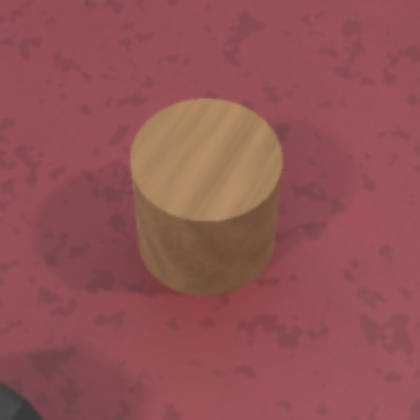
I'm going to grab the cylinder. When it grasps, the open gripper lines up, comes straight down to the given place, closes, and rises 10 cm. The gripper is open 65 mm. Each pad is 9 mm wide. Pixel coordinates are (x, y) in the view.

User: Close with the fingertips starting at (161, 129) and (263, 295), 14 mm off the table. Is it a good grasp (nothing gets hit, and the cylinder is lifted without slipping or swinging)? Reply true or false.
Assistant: true
